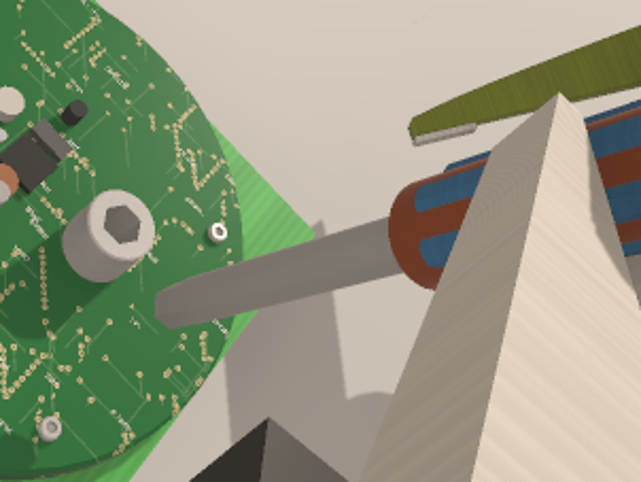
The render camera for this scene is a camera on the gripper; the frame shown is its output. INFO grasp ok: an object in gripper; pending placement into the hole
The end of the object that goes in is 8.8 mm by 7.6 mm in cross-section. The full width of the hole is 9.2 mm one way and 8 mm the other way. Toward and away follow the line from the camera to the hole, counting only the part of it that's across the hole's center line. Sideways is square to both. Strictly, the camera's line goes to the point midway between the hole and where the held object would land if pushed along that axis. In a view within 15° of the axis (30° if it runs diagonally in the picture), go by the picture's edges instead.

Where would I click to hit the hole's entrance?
[122, 224]

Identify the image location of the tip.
[171, 307]

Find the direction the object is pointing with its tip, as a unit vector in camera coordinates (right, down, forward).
[-0.56, 0.36, 0.74]

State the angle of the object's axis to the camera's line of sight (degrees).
28 deg

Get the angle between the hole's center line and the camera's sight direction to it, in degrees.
37 deg

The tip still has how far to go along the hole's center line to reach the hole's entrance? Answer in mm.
6.4 mm

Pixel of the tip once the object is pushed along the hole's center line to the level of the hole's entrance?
[155, 319]

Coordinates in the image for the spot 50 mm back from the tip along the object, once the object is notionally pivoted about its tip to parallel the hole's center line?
[314, 198]

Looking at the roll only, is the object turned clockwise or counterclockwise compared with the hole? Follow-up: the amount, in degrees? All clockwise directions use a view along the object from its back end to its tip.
counterclockwise, 12 deg

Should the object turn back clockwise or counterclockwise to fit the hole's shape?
clockwise

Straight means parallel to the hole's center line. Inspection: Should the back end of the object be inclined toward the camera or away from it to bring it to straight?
The back end should be inclined 11° away from the camera.

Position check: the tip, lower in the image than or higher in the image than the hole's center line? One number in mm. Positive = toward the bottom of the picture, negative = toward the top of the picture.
+19.0

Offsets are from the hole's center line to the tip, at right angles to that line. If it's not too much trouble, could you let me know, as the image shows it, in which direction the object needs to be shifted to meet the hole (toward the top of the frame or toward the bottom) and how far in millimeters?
Toward the top of the frame, 19.0 mm

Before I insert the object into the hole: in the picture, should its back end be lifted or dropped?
Lifted

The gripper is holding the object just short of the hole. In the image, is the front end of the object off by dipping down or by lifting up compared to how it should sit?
up

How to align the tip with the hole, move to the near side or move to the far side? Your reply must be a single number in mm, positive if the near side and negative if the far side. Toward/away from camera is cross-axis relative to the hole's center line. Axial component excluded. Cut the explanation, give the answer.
-7.6

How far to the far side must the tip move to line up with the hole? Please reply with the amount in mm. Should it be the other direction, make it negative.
+7.6
